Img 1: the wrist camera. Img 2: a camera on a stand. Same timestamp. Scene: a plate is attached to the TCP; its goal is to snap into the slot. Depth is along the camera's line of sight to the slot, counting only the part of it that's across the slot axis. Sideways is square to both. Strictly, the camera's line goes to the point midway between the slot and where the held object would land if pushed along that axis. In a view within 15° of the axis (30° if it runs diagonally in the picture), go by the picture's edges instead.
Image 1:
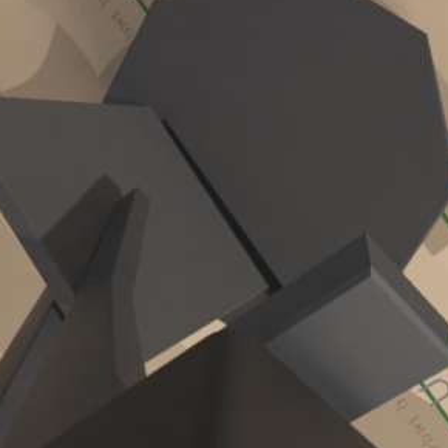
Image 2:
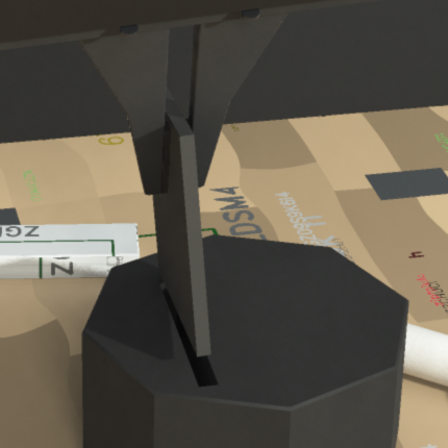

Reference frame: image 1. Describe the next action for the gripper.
Swing the plate's tail end 4° down in the image and 5° towards the camera, pivoting on its leading end. Shift the plate 5.5 mm down in the image and 1.3 mm towards the camera. Then guide it straight in.
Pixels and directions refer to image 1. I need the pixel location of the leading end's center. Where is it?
[203, 199]
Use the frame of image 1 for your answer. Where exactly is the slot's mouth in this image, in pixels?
[219, 213]
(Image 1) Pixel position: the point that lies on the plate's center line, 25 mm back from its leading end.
[159, 209]
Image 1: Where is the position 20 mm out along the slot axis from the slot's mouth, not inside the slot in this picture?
[195, 225]
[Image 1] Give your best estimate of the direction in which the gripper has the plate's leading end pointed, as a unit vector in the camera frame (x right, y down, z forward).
[0.31, -0.11, 0.94]
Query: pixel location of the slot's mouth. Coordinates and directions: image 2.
[187, 330]
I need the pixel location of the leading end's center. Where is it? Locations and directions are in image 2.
[183, 311]
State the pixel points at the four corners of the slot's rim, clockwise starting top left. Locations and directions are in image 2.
[158, 281], [177, 279], [218, 384], [198, 387]
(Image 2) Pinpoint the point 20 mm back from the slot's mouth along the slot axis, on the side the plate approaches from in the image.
[188, 276]
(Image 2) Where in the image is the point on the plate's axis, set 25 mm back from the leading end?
[178, 241]
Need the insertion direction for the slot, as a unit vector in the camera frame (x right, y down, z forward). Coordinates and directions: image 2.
[-0.04, 0.88, 0.47]
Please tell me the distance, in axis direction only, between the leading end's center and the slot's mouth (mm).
3.9
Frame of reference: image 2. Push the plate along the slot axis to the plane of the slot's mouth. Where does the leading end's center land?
[183, 321]
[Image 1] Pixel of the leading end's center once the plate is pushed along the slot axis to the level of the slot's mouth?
[208, 198]
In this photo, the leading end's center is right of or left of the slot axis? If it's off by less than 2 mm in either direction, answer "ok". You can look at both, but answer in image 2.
ok
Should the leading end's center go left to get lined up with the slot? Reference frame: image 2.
no
